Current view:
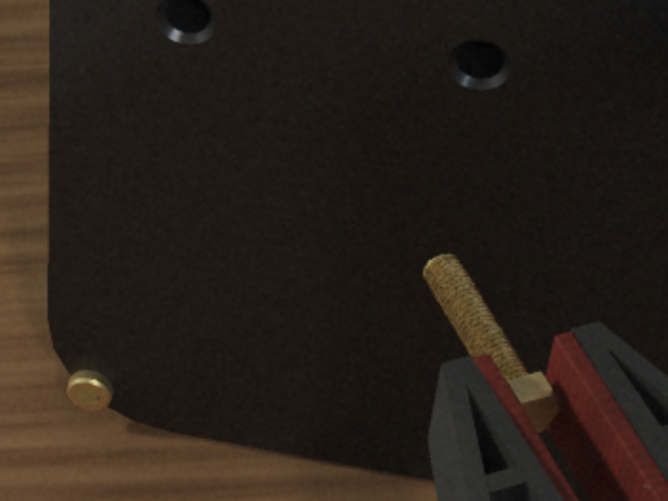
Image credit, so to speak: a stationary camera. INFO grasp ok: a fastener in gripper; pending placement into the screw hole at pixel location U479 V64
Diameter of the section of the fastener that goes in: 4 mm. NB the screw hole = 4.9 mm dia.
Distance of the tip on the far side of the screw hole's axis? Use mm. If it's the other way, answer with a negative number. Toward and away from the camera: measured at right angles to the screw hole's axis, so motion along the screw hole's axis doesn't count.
14

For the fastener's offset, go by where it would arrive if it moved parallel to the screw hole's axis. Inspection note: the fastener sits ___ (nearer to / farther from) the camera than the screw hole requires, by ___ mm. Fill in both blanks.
Farther from, 14 mm

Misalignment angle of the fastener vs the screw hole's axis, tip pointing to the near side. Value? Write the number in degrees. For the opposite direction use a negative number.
1

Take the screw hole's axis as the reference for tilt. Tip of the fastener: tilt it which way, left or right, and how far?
33° to the right

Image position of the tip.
(440, 266)

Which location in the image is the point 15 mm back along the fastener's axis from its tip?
(504, 371)

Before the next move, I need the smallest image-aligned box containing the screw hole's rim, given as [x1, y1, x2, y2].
[454, 45, 503, 83]

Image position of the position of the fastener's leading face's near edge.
(443, 253)

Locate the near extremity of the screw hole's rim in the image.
(483, 46)

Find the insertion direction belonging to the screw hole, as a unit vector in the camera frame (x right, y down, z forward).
[0.26, -0.72, 0.64]

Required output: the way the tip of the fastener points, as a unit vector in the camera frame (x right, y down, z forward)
[-0.31, -0.73, 0.61]

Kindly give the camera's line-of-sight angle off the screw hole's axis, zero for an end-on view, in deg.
39

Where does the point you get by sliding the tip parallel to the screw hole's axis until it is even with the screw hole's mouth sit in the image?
(462, 164)

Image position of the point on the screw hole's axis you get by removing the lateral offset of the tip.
(456, 167)

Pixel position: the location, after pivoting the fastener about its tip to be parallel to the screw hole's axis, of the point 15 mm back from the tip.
(417, 370)
